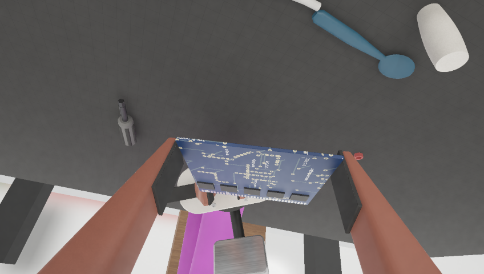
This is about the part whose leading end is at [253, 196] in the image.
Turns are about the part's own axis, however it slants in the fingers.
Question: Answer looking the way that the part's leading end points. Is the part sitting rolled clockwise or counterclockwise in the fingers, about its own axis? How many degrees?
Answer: Clockwise, 2.1°
